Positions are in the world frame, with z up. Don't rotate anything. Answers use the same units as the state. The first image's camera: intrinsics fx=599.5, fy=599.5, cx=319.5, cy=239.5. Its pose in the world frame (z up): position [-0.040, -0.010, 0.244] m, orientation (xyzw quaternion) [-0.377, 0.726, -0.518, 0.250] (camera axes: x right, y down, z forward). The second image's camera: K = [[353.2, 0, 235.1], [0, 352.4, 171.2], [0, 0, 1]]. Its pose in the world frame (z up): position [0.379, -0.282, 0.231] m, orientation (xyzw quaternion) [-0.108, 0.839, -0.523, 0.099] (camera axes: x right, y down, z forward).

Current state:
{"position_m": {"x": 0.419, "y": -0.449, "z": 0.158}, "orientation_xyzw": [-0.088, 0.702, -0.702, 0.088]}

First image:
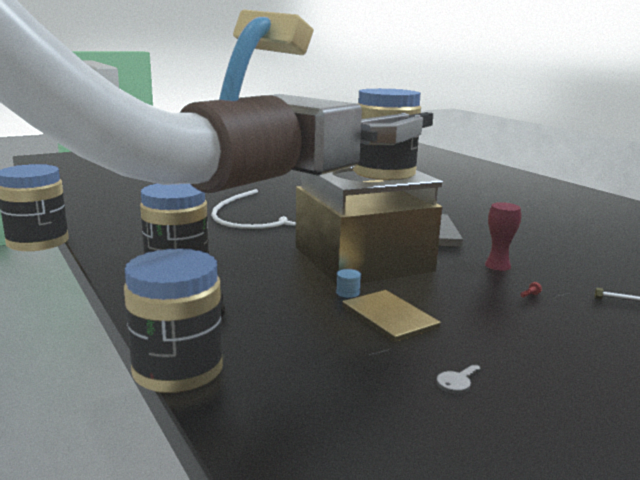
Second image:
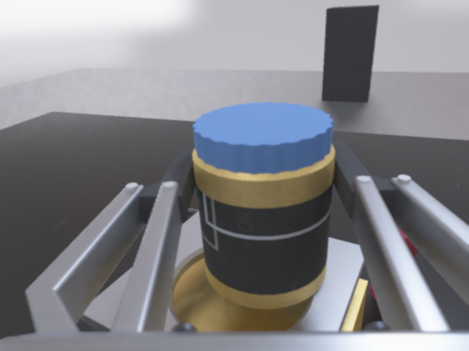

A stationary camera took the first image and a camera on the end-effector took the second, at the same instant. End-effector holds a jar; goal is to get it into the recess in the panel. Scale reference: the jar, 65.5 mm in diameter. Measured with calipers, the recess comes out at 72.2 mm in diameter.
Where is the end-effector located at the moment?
{"x": 0.419, "y": -0.449, "z": 0.158}
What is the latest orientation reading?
[-0.088, 0.702, -0.702, 0.088]
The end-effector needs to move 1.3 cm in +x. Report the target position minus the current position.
{"x": 0.013, "y": 0.000, "z": 0.000}
